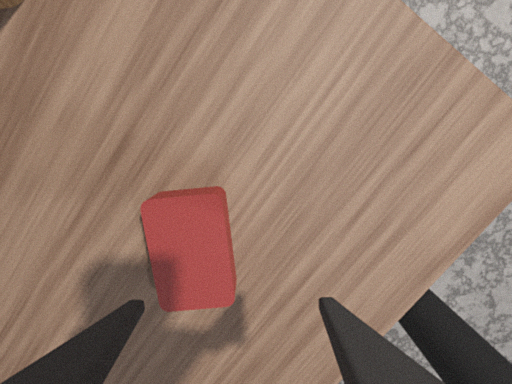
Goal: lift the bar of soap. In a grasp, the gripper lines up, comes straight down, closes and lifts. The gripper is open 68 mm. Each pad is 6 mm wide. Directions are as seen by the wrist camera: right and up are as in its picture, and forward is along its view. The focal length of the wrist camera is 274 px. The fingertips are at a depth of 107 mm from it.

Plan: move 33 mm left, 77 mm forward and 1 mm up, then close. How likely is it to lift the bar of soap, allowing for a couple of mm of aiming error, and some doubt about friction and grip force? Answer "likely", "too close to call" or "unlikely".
likely
